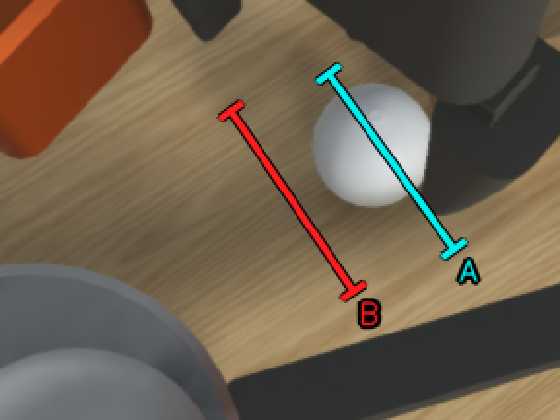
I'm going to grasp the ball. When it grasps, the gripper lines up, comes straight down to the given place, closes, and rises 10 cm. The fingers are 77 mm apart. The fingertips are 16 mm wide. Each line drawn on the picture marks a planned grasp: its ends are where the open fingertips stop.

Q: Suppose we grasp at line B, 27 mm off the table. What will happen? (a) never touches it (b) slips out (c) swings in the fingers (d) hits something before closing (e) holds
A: a
